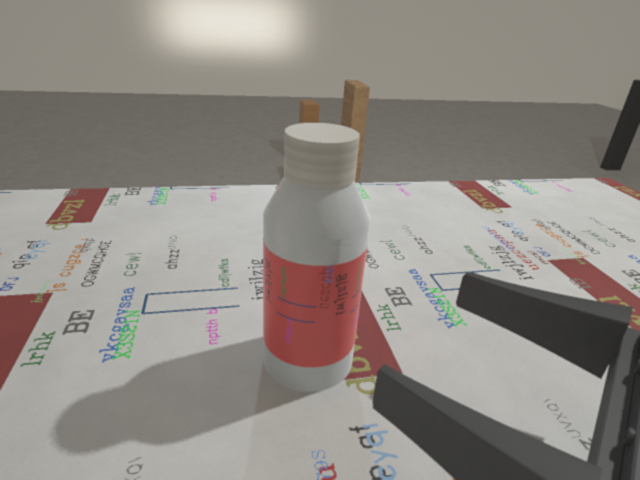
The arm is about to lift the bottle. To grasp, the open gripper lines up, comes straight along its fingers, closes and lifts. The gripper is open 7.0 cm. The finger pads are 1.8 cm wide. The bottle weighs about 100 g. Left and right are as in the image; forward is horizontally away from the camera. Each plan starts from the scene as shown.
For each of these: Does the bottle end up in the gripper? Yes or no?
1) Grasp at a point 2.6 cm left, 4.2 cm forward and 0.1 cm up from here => No
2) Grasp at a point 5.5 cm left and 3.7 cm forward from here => Yes
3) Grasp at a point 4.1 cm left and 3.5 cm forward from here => Yes
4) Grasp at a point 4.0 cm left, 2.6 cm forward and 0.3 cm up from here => Yes
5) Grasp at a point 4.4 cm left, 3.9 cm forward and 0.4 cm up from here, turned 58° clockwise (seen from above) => Yes
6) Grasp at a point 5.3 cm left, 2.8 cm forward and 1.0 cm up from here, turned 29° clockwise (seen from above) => Yes
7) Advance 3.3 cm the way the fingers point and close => No
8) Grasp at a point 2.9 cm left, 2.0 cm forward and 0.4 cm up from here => No
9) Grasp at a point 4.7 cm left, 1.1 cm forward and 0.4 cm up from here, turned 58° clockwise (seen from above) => No
